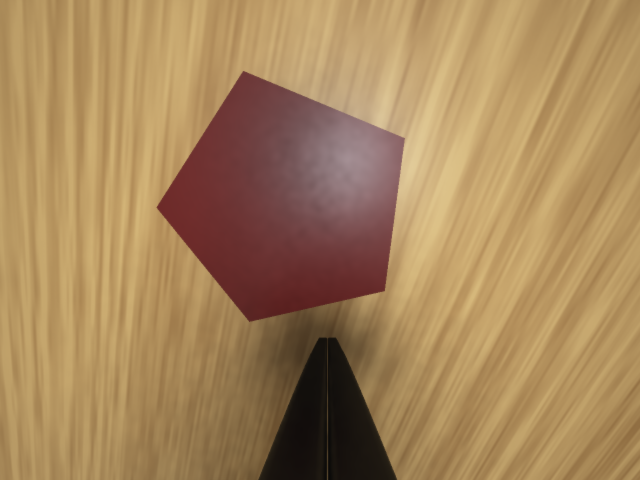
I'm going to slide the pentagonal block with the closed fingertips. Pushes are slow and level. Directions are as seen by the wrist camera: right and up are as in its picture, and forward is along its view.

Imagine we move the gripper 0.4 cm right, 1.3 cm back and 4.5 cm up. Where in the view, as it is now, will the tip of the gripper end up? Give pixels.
(338, 255)

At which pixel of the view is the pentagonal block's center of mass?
(293, 206)

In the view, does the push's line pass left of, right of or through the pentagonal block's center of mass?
Right of it

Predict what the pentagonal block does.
It slides, and turns counterclockwise by about 10° (seen from above).
